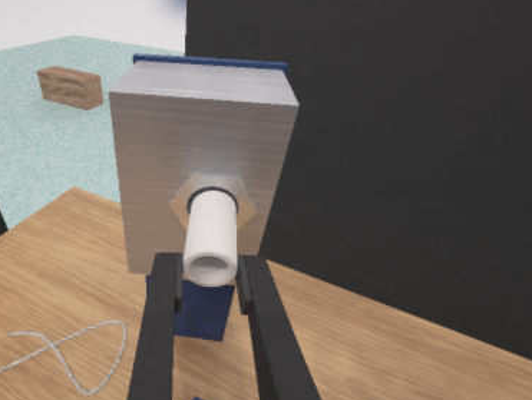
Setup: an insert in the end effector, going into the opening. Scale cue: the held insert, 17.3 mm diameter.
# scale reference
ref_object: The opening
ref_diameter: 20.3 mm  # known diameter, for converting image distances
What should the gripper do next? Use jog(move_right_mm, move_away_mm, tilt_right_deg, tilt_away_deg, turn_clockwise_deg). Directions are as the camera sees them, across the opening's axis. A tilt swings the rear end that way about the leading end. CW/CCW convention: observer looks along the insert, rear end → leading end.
jog(-0.4, -0.3, 0, 0, 0)
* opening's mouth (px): (212, 208)
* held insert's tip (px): (213, 209)
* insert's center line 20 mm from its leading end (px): (210, 244)
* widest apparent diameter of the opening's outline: 52 px
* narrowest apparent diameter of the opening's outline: 41 px
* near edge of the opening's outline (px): (213, 186)
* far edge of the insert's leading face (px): (212, 225)
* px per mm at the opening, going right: 2.6
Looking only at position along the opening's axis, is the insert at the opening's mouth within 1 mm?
yes
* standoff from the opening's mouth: 0.2 mm
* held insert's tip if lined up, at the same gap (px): (212, 208)
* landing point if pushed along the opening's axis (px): (213, 208)
